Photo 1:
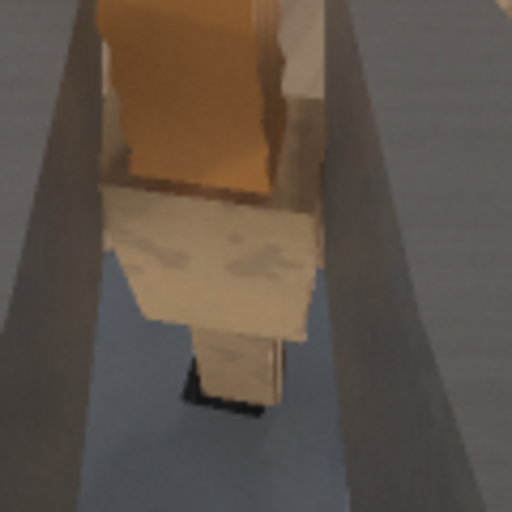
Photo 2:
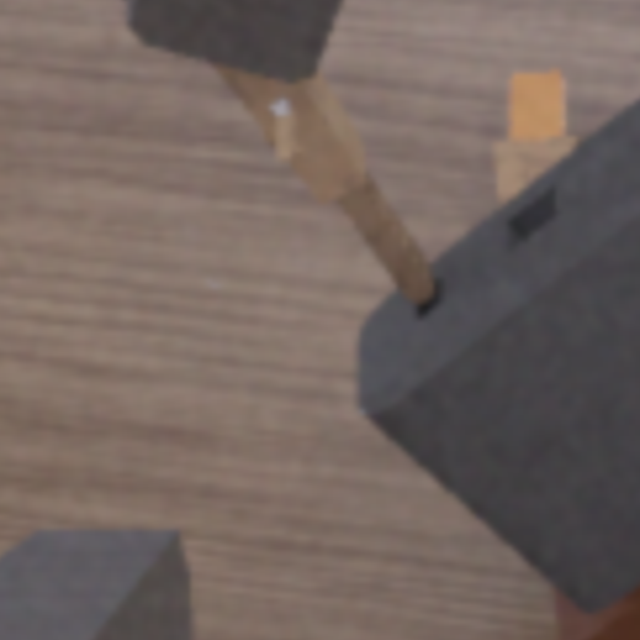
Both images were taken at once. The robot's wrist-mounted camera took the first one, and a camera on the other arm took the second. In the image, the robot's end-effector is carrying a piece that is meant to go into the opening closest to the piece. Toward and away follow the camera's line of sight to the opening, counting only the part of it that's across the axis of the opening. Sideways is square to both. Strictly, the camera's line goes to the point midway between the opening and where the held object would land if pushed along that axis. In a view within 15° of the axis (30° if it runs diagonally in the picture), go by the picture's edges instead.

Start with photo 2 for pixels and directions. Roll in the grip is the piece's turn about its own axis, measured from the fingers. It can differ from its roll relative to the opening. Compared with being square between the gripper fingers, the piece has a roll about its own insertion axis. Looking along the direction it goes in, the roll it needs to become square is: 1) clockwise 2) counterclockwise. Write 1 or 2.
2

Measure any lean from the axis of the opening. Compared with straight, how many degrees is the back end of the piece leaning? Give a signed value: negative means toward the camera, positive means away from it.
-4.3°

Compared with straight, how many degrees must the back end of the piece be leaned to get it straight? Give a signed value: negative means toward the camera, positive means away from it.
+4.3°

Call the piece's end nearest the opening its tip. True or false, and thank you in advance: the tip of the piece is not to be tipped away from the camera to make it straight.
True

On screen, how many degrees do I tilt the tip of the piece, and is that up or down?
10.8°, up

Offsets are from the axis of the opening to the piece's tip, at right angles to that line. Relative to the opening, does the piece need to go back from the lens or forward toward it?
Forward toward the lens, 1.1 mm.

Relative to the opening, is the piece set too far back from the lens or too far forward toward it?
Too far back from the lens, 1.1 mm.

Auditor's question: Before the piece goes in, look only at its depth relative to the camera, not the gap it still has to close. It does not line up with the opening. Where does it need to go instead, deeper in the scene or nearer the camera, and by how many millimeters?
Nearer the camera, 1.1 mm
